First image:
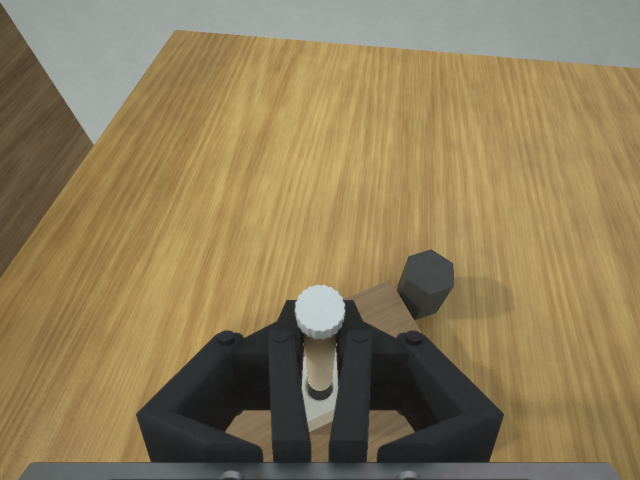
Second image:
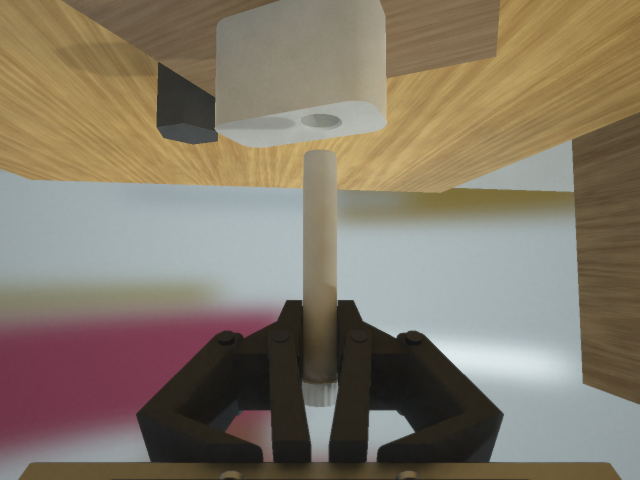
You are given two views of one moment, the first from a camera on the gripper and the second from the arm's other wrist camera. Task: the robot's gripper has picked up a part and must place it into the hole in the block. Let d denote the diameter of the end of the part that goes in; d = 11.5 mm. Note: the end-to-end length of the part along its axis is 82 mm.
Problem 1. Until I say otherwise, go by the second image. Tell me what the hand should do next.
It's lined up and straight, so guide it straight in.
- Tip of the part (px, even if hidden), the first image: (319, 378)
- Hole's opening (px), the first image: (319, 385)
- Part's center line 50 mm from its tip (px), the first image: (319, 343)
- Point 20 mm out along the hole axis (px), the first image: (319, 374)
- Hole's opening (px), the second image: (320, 122)
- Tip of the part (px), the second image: (320, 154)
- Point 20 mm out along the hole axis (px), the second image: (320, 180)
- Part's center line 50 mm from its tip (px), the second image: (320, 300)
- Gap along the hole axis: 10.7 mm
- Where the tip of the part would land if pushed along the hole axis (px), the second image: (320, 123)
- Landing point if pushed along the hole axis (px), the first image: (319, 383)
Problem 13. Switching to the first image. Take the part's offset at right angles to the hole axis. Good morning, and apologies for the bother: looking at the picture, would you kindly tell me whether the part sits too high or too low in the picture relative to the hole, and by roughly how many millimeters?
Too high, by 0.7 mm
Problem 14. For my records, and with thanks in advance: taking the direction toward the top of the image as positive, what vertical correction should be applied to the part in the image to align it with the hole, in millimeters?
-0.7 mm
